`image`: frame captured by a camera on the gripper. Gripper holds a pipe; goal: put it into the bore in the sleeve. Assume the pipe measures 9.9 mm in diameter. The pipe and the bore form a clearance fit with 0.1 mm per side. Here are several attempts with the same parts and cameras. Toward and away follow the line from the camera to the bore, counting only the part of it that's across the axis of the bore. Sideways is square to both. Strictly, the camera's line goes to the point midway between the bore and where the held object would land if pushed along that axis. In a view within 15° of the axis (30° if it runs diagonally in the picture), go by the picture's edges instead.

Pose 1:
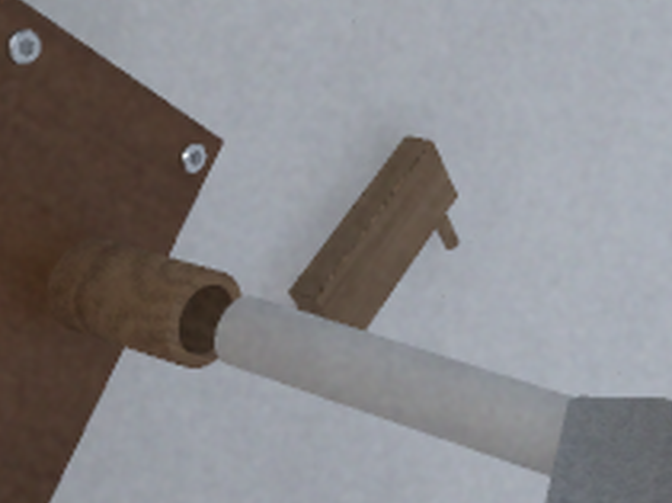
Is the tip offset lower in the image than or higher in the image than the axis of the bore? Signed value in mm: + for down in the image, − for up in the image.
0.0

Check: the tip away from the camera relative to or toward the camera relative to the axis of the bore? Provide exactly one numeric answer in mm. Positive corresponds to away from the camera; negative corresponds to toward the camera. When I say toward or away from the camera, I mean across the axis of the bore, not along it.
0.1

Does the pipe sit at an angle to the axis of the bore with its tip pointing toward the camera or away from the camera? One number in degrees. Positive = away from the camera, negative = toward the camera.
-2

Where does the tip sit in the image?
[240, 330]

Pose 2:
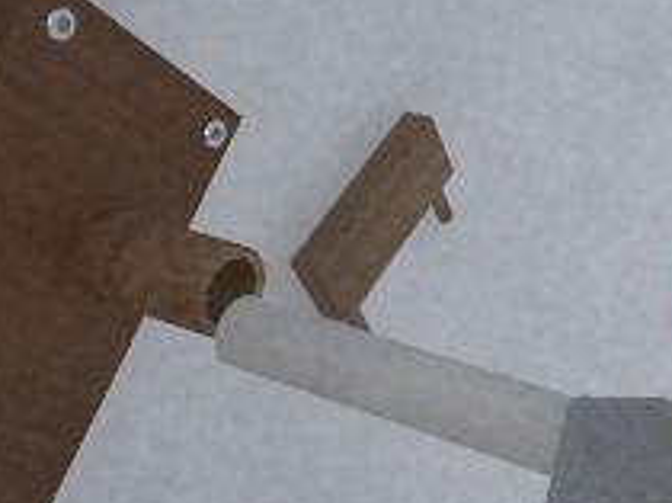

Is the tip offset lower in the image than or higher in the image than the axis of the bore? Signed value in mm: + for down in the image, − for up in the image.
4.6

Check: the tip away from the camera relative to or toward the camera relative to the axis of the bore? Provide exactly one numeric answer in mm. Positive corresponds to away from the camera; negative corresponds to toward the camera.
-5.0

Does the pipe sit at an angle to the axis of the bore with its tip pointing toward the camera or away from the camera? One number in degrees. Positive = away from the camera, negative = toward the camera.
0

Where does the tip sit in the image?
[240, 330]

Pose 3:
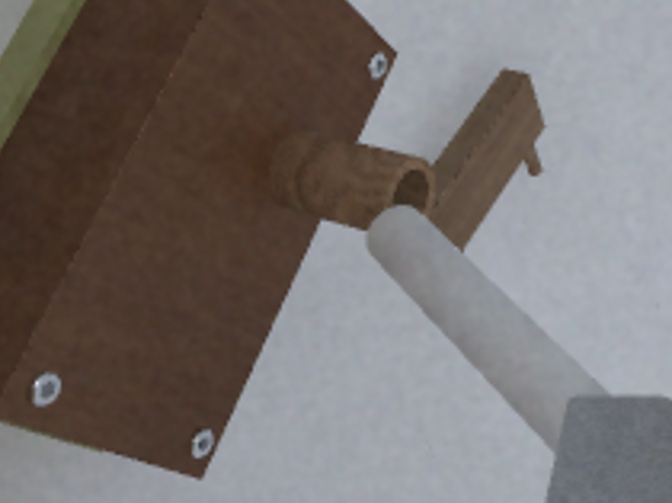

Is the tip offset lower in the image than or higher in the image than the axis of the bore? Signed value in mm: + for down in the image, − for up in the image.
6.0

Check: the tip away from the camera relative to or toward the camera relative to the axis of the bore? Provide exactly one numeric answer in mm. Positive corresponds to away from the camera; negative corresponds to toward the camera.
-9.5

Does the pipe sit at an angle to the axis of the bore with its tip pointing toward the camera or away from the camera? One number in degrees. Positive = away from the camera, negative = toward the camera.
23

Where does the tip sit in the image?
[396, 234]

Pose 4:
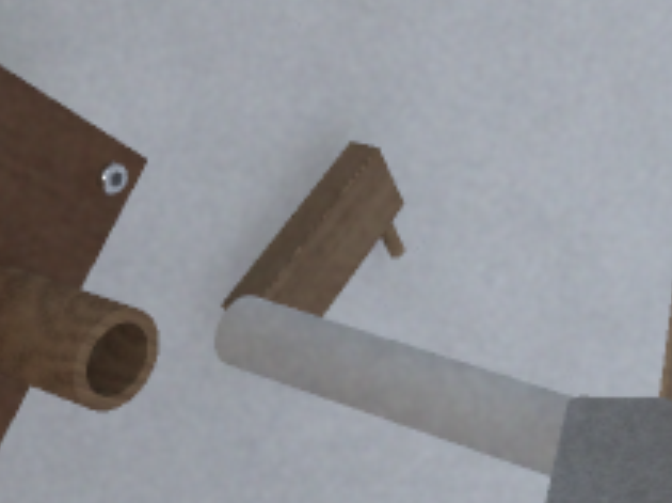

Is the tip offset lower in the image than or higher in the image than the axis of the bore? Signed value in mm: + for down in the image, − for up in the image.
-8.8

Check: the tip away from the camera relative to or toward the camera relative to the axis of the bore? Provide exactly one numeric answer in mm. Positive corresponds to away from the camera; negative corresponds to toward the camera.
9.9

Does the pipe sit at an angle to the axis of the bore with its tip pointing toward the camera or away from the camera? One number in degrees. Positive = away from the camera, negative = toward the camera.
0

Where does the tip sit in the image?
[240, 330]

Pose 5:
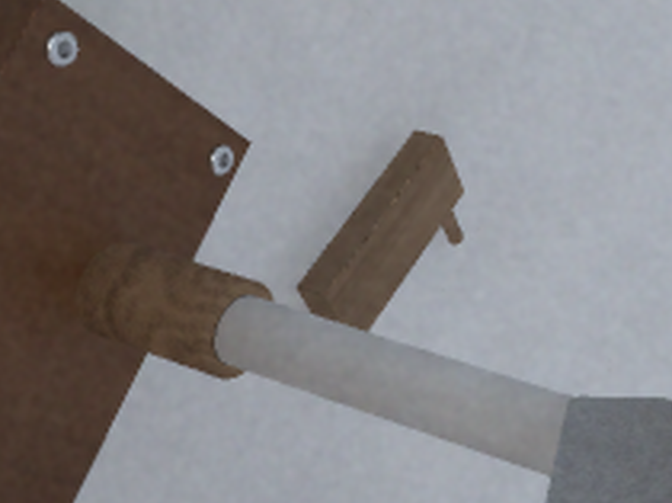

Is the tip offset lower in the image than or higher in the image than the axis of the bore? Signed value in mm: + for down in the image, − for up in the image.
0.0

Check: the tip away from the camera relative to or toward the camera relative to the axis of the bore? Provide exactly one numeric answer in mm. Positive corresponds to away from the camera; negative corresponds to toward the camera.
0.0

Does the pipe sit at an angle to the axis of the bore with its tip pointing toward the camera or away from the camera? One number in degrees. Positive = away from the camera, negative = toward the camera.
0

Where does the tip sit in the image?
[240, 330]

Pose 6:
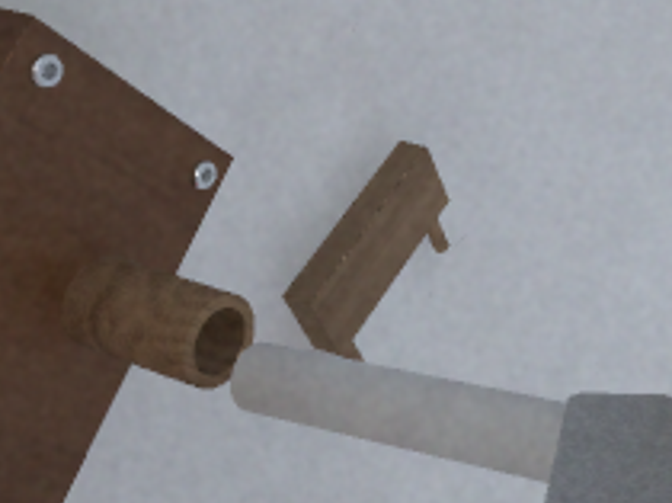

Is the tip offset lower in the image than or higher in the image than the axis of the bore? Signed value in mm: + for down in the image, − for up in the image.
2.9

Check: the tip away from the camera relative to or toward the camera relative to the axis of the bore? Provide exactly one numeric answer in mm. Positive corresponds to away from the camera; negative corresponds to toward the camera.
2.1

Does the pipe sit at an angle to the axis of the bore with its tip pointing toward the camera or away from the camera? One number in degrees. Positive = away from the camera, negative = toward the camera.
6

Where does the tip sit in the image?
[256, 376]

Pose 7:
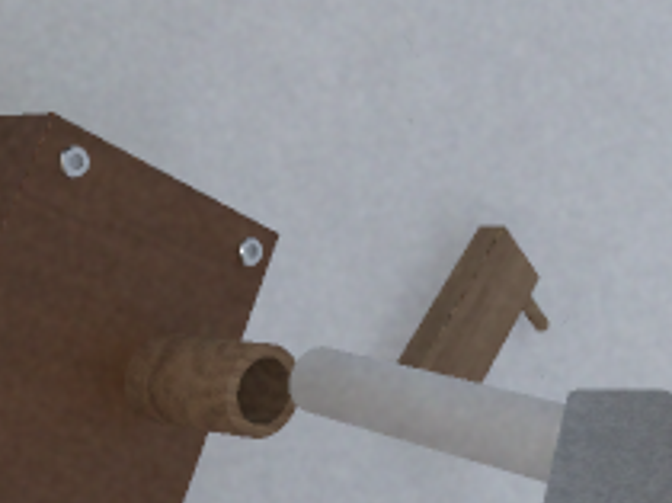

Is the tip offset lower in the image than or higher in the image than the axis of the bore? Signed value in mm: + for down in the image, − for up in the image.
-2.6

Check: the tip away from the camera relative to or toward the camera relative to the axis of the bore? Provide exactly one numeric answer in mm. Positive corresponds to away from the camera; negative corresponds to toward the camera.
4.3

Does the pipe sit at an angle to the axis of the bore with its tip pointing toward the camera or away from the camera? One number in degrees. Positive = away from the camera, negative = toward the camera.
6

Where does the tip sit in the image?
[317, 379]

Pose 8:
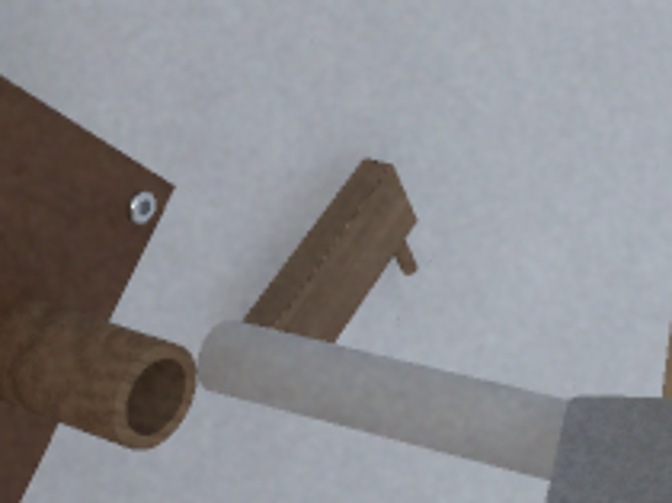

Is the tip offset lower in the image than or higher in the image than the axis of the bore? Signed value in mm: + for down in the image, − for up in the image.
-7.6

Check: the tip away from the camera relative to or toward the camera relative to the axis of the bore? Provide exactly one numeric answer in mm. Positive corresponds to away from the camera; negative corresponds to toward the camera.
8.4

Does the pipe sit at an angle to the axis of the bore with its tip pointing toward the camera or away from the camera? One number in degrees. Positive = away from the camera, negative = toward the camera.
-1

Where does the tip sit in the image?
[222, 355]
